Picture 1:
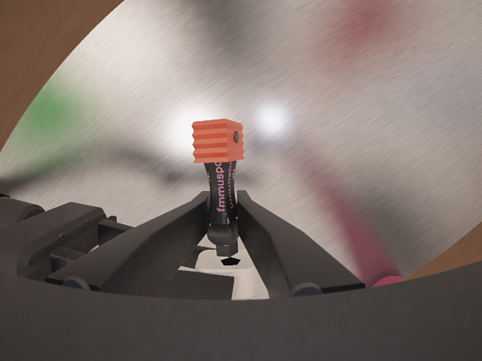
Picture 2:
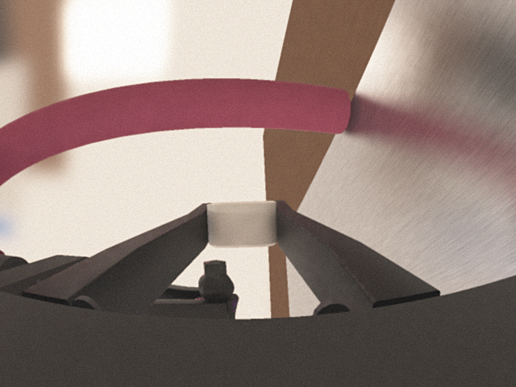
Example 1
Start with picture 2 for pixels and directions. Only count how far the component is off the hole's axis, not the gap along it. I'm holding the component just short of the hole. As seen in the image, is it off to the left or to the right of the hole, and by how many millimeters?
To the left, 12.4 mm

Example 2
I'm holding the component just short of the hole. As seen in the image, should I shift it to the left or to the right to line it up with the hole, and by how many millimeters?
To the right, 12.4 mm

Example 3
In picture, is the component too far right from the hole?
No
